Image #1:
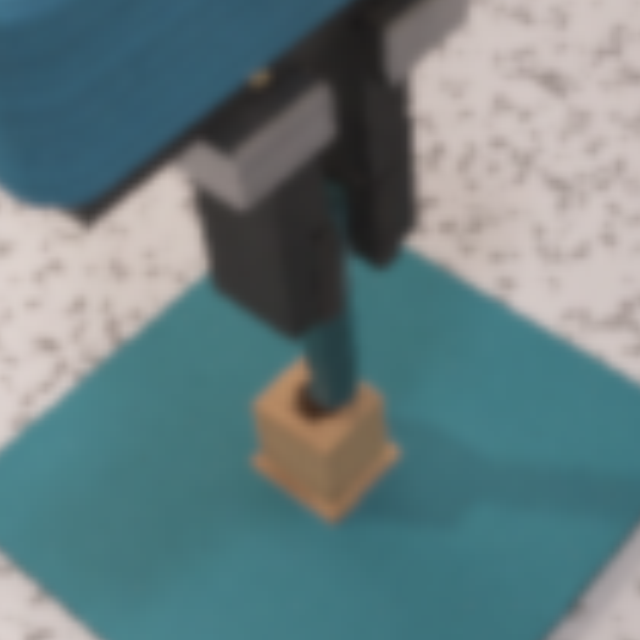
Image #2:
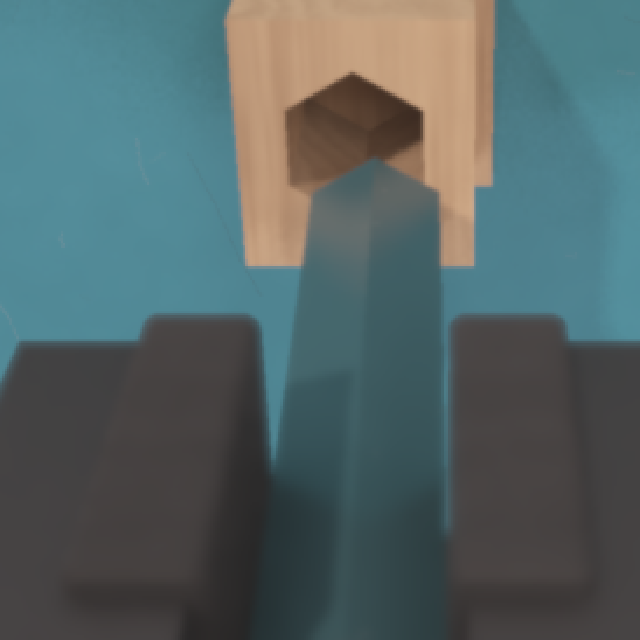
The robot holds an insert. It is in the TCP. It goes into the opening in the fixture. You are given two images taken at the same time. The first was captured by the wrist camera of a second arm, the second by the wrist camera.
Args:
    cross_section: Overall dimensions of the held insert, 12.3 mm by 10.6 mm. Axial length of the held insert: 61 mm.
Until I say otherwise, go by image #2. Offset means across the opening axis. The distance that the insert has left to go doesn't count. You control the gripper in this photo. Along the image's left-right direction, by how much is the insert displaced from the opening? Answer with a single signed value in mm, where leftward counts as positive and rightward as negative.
-2.5 mm
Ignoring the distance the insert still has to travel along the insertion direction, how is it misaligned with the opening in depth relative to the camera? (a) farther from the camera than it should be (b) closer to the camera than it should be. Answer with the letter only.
a
